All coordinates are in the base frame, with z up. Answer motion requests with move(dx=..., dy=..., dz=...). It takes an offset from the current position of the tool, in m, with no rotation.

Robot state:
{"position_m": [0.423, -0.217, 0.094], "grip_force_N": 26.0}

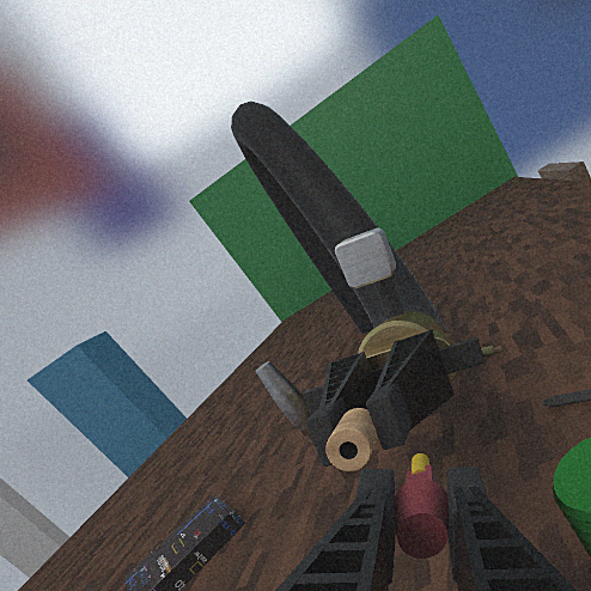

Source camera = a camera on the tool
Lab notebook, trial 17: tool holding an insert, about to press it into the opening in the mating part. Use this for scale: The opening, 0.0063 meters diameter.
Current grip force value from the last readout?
26.0 N
